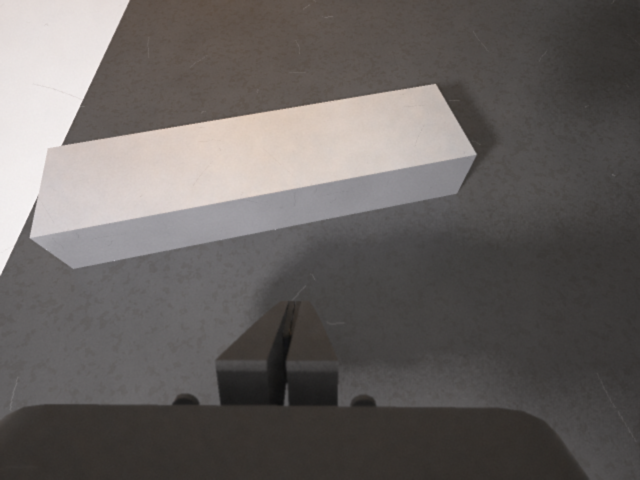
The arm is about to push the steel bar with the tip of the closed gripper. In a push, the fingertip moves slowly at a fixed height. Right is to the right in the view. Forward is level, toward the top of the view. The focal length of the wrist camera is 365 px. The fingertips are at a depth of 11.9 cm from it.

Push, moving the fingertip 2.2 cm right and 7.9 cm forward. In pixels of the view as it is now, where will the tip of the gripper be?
(352, 142)

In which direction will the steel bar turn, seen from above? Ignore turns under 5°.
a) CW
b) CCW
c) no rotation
b
